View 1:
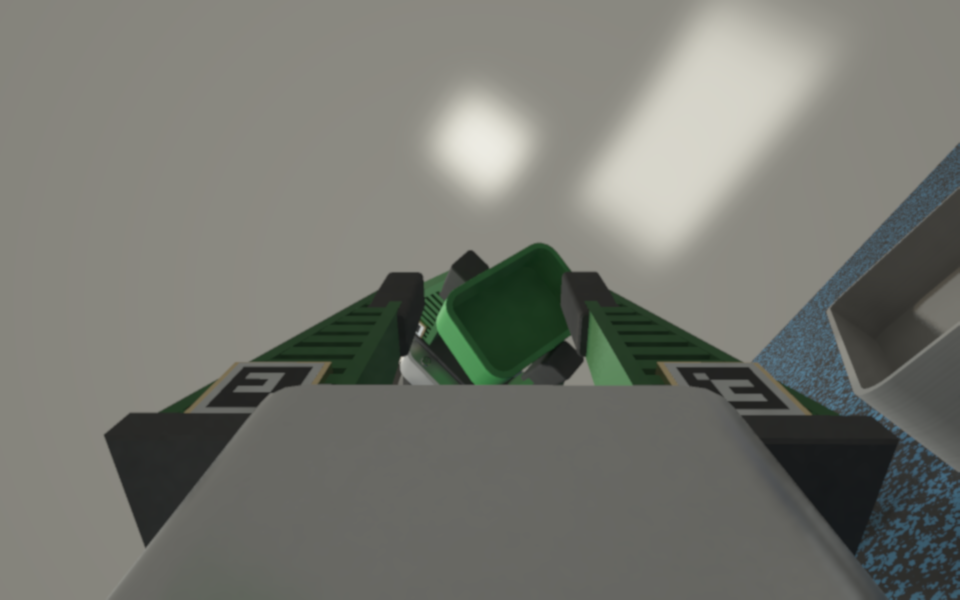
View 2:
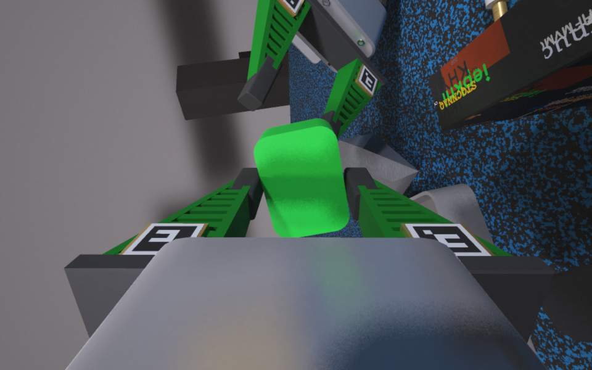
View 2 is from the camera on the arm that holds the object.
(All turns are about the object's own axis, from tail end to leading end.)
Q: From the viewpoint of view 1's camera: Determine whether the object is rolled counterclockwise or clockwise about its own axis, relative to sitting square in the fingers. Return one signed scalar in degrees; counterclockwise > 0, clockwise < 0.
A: -11.3

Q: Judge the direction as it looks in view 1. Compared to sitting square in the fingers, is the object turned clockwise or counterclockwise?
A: clockwise

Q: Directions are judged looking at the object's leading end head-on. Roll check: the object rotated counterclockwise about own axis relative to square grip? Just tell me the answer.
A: no

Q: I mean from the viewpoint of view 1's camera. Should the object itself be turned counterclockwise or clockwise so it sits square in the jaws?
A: counterclockwise
